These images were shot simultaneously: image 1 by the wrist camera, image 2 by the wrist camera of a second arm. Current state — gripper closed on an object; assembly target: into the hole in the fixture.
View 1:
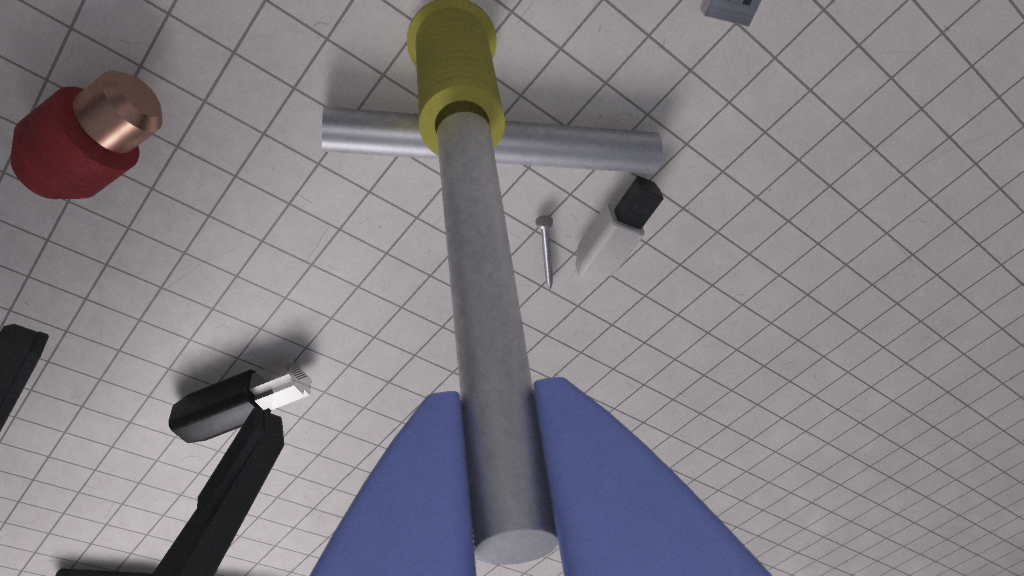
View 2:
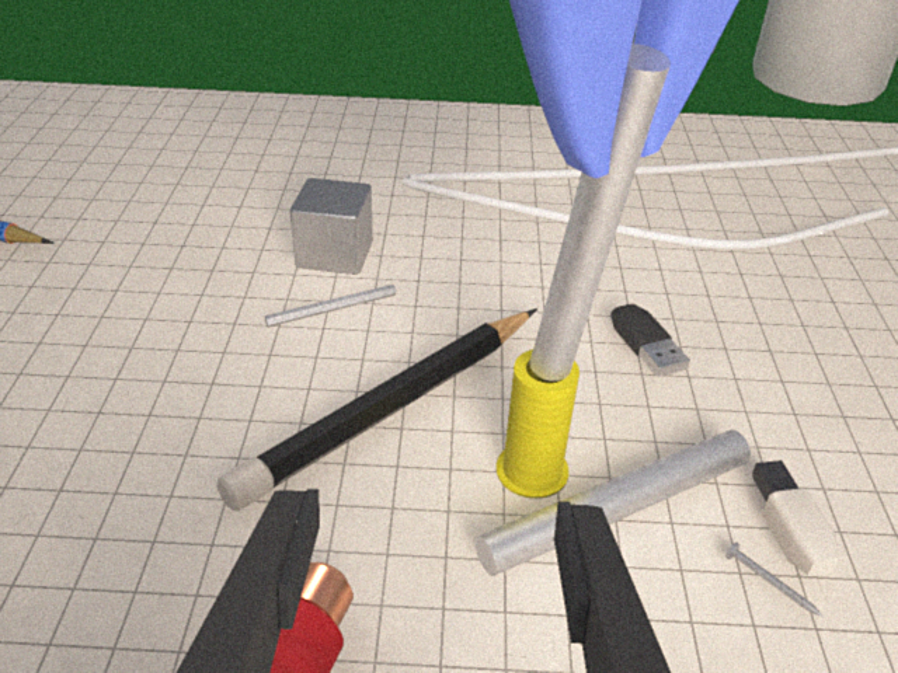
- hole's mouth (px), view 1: (462, 125)
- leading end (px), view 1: (463, 134)
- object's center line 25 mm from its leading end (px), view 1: (474, 220)
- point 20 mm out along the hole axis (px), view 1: (469, 180)
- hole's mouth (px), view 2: (546, 369)
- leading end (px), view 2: (550, 365)
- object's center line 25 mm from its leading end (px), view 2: (571, 294)
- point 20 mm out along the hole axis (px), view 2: (555, 308)
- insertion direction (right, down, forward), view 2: [-0.03, 0.77, 0.64]
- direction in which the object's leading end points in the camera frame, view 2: [-0.12, 0.69, 0.71]
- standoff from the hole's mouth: 2 mm
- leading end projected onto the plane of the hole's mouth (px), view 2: (549, 370)
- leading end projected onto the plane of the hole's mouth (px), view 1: (463, 129)

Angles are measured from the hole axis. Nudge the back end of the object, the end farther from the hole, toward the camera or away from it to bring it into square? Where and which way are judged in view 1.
Toward the camera

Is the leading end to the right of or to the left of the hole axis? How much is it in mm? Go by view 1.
0 mm

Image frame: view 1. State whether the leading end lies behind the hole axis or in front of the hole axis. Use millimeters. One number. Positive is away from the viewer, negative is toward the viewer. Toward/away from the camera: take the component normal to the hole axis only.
1
